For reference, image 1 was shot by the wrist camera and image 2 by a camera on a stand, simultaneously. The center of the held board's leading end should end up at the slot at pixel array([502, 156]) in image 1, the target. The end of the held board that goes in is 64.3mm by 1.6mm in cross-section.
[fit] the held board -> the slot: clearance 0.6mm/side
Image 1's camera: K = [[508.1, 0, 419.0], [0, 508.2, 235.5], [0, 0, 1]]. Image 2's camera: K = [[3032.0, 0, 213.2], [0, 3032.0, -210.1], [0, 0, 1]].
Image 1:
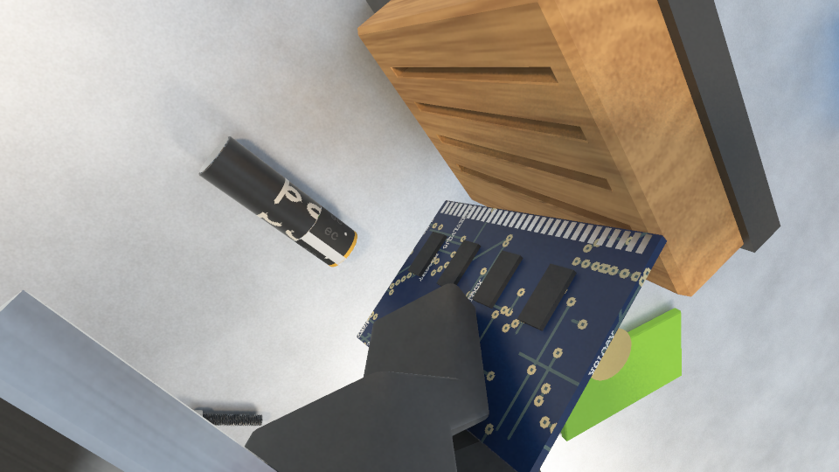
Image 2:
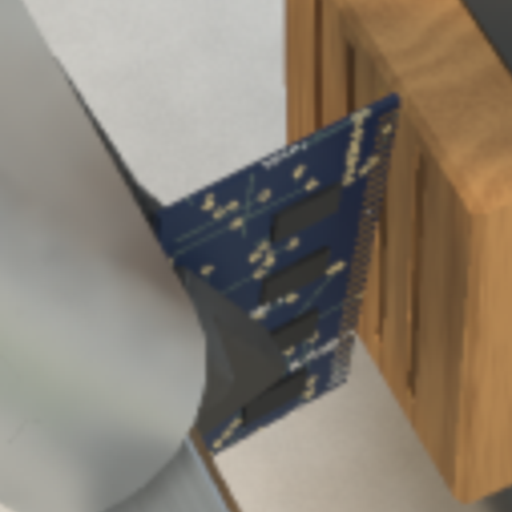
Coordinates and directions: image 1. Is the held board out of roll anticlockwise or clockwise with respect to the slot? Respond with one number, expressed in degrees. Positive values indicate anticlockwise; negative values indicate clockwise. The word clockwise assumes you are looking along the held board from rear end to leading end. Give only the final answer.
2.0

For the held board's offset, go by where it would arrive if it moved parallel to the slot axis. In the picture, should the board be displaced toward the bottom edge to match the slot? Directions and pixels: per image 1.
No

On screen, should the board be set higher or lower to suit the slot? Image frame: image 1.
higher

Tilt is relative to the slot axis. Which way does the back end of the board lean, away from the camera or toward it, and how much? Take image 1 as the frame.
Toward the camera, 2.1 degrees.

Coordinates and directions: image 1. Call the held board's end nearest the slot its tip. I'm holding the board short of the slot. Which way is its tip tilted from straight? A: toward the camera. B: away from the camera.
B

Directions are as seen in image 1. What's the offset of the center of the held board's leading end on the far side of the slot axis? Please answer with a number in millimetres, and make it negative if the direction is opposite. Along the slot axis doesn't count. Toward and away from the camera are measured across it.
-4.8

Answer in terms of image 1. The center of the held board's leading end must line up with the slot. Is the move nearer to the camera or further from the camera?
further

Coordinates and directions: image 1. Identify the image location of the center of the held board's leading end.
[528, 214]

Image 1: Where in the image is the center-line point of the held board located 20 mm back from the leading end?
[479, 294]

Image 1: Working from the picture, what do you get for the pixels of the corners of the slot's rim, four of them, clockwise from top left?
[436, 134], [605, 179], [611, 192], [441, 142]

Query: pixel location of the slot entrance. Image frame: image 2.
[381, 226]

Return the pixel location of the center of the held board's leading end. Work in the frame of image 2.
[370, 242]

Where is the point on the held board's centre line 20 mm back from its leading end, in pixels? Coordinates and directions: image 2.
[263, 299]

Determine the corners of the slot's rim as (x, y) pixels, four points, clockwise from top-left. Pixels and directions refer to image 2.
[380, 90], [389, 104], [382, 348], [374, 335]

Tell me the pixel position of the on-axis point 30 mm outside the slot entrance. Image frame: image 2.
[204, 299]

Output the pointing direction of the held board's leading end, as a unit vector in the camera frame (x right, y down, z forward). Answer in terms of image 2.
[0.80, -0.34, 0.50]

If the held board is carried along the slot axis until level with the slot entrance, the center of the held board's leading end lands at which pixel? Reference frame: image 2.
[408, 227]

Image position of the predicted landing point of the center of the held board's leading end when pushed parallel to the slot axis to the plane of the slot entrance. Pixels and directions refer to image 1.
[549, 194]

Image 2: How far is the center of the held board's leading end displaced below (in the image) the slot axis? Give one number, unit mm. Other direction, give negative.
1.7

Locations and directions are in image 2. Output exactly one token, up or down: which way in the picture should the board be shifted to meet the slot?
up
